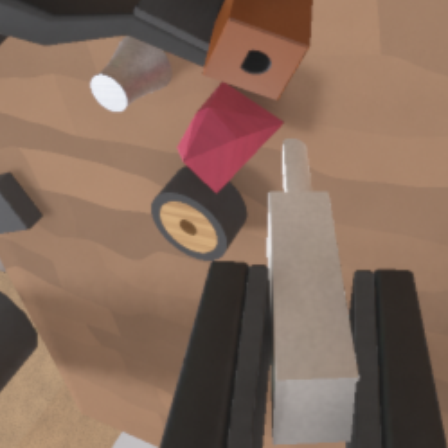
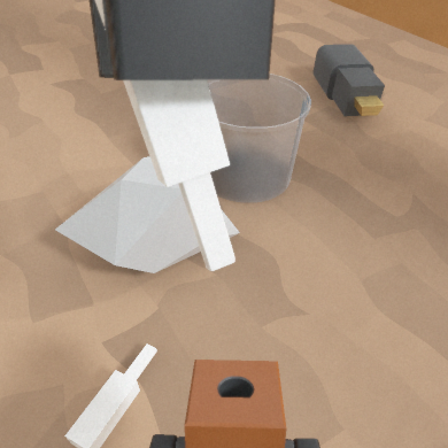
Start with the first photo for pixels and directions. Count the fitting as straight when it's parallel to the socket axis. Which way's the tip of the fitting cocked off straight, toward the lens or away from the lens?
Away
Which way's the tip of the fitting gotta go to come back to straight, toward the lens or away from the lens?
Toward
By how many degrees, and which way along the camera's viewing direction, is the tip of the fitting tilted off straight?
15° away from the camera
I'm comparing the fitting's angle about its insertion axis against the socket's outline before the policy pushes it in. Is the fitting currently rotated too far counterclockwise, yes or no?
Yes.
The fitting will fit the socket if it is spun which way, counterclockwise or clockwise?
clockwise
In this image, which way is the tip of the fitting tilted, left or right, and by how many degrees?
Left, 5 degrees
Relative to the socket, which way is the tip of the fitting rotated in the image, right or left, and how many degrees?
Left, 5 degrees
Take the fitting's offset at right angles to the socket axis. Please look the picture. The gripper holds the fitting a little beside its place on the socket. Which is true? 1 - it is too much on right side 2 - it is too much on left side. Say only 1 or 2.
1
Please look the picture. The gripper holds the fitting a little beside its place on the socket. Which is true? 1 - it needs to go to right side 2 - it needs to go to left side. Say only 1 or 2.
2
